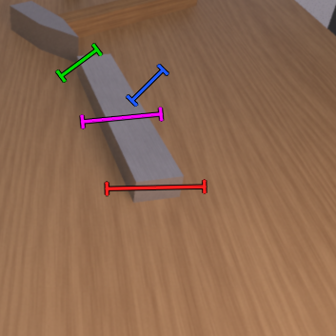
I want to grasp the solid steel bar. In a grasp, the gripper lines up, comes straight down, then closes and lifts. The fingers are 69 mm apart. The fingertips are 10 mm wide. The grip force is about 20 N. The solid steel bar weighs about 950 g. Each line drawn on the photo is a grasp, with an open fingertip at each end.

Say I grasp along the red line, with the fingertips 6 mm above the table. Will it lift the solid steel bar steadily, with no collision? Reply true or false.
false
